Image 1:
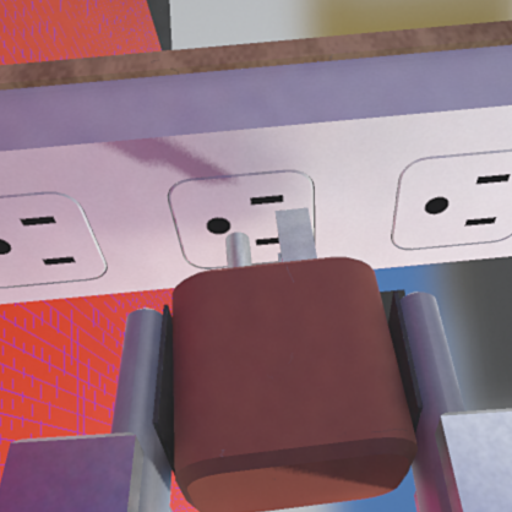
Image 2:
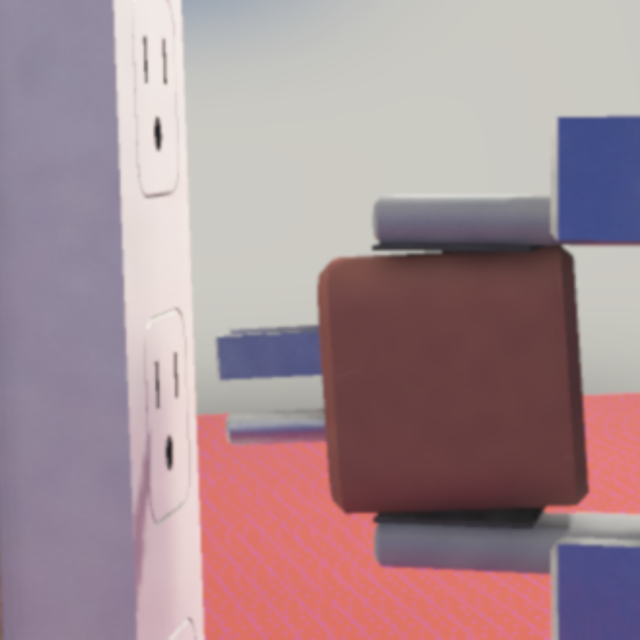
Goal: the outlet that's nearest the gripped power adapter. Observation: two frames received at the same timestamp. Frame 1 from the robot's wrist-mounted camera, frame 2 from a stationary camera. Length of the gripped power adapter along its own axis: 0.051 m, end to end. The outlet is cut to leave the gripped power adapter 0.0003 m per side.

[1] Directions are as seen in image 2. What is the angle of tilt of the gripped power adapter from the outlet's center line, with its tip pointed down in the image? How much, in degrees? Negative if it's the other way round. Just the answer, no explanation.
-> 2.1
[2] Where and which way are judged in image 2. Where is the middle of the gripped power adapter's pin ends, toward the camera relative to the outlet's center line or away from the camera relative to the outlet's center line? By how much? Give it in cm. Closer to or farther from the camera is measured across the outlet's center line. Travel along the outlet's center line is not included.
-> 0.71 cm toward
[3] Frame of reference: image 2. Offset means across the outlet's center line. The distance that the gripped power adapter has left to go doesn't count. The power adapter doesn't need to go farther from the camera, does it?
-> Yes, it does.
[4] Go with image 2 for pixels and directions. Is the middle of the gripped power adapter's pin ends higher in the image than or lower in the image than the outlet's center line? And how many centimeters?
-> 0.36 cm higher
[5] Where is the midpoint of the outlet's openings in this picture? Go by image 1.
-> (245, 223)
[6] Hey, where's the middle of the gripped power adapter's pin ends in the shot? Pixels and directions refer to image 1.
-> (266, 235)
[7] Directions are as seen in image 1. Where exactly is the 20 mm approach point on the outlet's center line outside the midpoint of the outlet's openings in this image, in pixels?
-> (249, 296)
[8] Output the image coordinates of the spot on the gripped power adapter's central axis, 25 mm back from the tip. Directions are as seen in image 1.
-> (280, 342)
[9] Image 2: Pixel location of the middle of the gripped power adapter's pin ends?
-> (225, 389)
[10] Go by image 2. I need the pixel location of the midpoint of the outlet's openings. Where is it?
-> (168, 413)
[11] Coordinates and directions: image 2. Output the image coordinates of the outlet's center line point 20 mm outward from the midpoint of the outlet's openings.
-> (300, 413)
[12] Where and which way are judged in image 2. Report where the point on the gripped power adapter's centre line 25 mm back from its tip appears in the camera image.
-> (397, 381)
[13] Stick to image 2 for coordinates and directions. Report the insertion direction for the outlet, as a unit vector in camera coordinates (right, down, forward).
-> [-0.97, 0.03, 0.24]
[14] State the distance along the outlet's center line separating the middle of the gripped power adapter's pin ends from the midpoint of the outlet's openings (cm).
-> 1.02
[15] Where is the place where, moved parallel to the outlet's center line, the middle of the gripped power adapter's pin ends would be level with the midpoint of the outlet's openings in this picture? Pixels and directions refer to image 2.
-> (157, 389)
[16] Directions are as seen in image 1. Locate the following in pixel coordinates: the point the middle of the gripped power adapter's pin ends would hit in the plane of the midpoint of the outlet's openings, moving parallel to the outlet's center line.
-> (263, 199)
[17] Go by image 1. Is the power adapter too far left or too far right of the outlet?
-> right
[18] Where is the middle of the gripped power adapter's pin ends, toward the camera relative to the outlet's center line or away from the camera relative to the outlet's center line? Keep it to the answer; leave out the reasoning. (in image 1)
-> Toward
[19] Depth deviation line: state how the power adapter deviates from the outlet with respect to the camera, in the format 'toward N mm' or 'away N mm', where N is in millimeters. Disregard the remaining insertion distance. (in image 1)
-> toward 6.8 mm
